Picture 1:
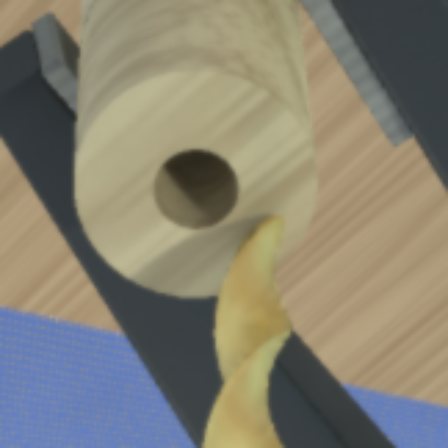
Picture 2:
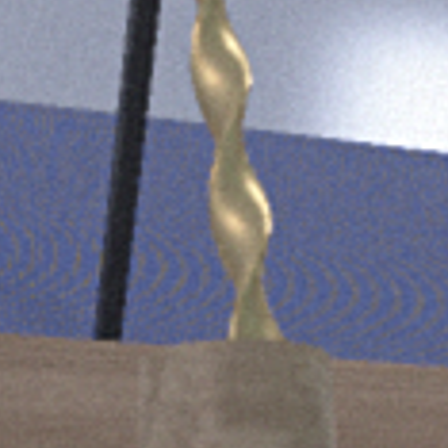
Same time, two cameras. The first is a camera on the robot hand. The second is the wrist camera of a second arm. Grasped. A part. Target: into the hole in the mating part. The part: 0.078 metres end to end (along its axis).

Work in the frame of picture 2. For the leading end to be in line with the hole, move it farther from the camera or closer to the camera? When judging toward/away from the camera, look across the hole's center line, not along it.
Farther
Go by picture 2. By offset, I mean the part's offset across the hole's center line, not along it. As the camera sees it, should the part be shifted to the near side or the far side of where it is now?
the far side
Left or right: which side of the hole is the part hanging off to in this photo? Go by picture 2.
right
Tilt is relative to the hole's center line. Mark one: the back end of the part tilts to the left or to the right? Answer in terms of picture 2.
left
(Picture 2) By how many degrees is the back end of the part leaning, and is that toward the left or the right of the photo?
6°, toward the left.
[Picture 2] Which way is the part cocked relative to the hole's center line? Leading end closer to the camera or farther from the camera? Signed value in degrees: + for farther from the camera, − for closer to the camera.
0
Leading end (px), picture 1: [260, 243]
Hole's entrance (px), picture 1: [196, 190]
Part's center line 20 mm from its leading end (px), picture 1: [248, 399]
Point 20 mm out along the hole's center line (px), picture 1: [200, 335]
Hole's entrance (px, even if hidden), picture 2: [235, 363]
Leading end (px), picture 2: [256, 342]
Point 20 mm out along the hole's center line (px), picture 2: [230, 183]
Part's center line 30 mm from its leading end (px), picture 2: [220, 66]
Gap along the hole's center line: 0 mm
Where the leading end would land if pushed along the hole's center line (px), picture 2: [256, 346]
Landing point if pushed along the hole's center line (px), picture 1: [259, 240]
